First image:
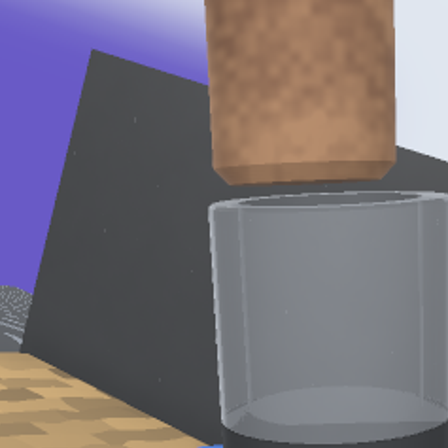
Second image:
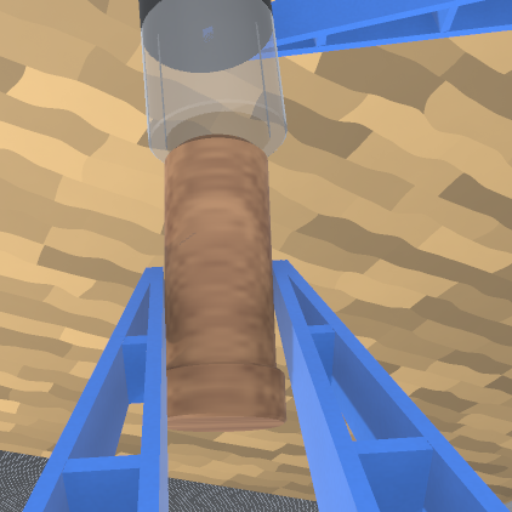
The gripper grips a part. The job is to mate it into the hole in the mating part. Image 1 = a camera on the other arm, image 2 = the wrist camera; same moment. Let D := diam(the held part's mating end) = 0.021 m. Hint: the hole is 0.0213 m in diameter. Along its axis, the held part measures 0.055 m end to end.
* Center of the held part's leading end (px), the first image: (305, 182)
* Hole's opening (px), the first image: (329, 199)
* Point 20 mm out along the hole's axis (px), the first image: (324, 10)
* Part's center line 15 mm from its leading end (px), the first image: (300, 43)
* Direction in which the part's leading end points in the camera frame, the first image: [0.04, 0.97, 0.25]
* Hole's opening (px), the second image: (218, 140)
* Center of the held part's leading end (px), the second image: (216, 156)
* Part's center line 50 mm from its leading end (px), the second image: (220, 399)
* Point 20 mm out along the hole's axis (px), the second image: (227, 232)
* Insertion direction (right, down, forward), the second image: [-0.08, -0.96, 0.27]
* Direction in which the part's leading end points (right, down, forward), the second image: [-0.01, -0.96, 0.27]
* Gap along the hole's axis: 1.9 mm
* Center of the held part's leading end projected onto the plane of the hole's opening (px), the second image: (215, 147)
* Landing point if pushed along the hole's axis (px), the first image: (305, 199)
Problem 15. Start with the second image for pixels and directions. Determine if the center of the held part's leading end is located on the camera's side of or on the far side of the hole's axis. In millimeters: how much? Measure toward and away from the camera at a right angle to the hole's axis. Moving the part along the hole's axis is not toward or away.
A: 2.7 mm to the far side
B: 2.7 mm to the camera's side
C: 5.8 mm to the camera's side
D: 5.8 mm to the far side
A
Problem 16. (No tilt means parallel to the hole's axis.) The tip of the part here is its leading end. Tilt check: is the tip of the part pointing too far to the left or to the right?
right
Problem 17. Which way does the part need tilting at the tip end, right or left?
Left
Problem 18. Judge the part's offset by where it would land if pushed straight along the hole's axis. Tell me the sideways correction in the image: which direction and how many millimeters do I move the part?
Right, 0.7 mm
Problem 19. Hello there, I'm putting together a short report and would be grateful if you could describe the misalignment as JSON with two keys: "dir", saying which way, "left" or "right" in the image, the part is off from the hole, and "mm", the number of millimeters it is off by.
{"dir": "left", "mm": 0.7}
